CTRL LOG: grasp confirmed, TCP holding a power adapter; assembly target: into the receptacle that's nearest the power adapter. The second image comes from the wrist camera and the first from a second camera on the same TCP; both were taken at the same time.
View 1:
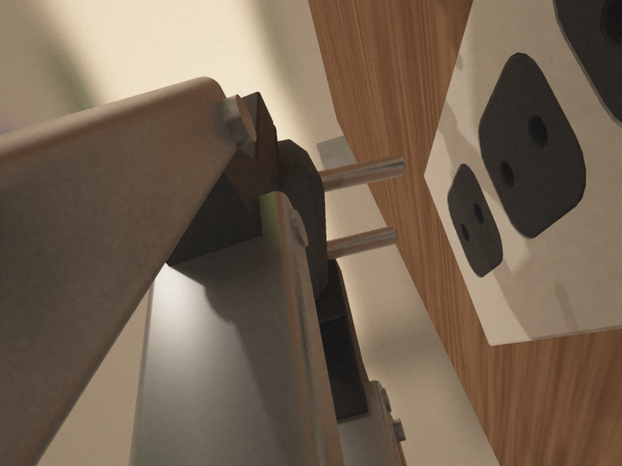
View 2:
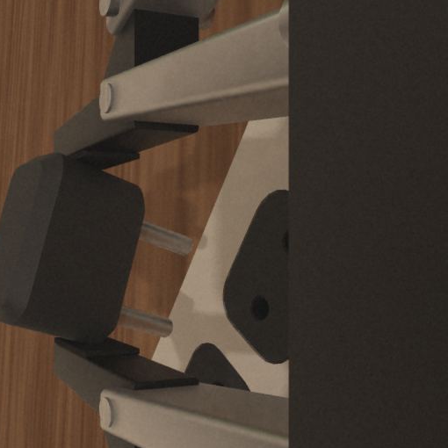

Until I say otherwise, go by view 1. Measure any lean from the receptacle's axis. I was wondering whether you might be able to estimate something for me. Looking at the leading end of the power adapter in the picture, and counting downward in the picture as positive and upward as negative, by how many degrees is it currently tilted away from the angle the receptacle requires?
+4°
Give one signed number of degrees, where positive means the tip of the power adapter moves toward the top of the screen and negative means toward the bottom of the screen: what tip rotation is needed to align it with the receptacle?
4
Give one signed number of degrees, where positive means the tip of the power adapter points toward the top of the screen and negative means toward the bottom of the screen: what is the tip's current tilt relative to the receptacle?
-4
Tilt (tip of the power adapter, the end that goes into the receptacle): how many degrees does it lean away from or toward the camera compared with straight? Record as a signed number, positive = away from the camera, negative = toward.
12°
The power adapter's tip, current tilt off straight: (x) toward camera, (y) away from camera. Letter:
y
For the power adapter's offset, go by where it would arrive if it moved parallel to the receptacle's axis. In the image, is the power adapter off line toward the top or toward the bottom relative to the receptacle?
Toward the bottom
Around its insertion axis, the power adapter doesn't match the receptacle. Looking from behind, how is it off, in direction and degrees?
Counter-clockwise by 29°
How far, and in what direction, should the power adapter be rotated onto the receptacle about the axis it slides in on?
29 degrees clockwise
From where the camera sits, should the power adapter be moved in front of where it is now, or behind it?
in front
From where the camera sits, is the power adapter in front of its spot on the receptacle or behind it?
behind
